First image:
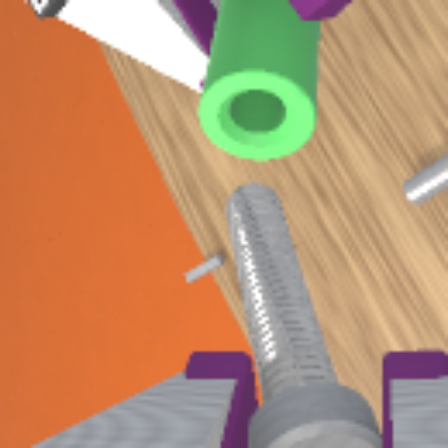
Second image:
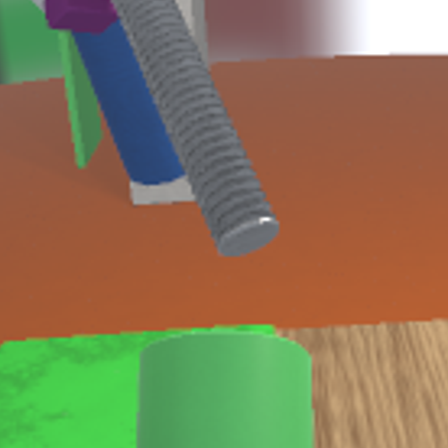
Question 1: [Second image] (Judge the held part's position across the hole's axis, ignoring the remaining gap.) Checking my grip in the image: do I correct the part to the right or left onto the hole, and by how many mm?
Left, 3.2 mm
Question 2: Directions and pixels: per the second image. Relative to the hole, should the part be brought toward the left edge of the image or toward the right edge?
It should be brought toward the left edge.
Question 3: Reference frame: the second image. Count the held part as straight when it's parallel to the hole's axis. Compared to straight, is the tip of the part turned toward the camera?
No
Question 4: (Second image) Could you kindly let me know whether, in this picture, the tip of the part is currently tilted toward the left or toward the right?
The tip is tilted toward the right.
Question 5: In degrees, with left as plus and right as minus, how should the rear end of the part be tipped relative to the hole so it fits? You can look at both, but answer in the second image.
-23°
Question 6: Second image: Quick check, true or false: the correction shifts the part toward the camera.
True
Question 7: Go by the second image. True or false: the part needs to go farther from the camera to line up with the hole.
False
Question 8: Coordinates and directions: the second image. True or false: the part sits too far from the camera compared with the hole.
True
